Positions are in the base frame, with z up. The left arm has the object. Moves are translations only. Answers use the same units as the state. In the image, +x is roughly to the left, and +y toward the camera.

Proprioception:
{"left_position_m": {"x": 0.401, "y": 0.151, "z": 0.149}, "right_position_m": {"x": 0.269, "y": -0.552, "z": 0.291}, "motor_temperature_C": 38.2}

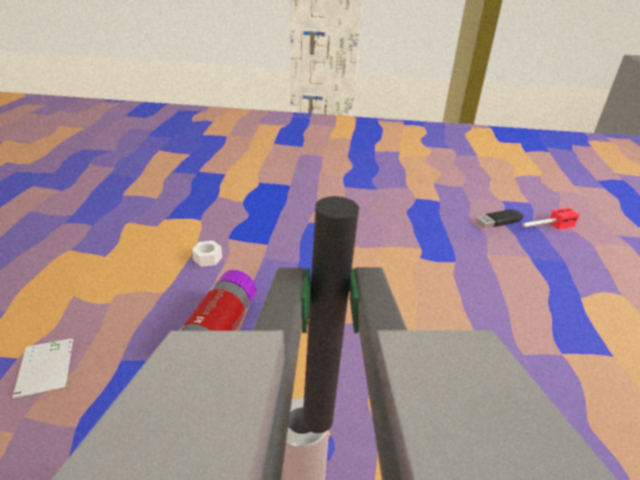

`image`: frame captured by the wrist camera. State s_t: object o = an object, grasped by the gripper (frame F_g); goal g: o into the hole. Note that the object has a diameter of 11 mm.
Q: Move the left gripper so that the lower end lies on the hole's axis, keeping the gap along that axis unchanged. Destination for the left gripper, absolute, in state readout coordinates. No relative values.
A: {"x": 0.406, "y": 0.145, "z": 0.149}
